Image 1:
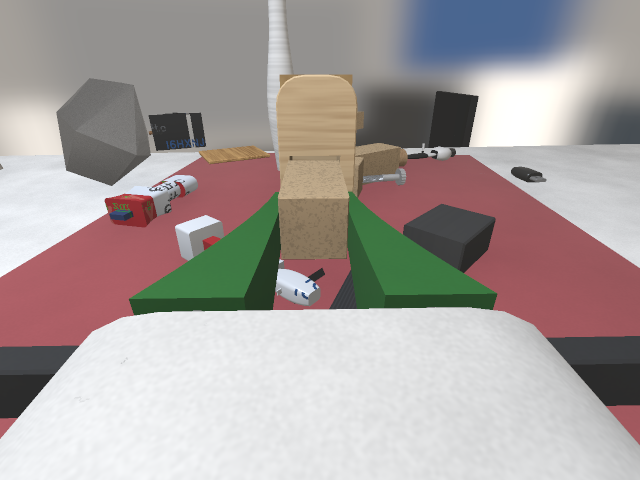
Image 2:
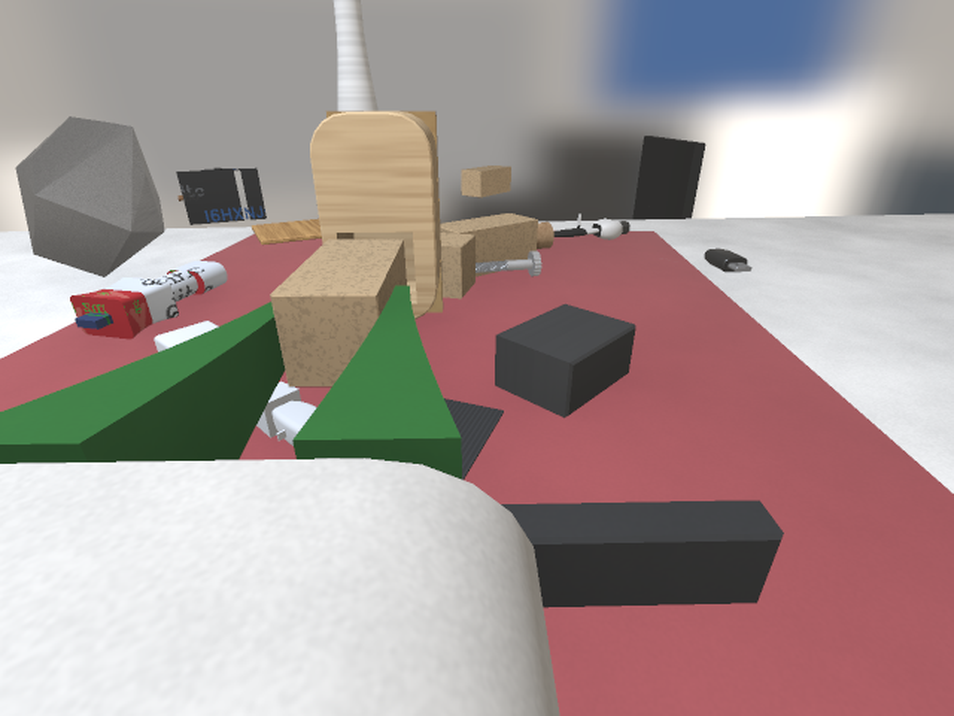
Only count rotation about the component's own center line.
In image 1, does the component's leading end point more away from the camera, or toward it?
Away

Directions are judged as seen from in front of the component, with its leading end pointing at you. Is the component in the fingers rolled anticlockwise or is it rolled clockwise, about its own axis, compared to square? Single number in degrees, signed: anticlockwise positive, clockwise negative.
0

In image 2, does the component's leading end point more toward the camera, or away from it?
Away
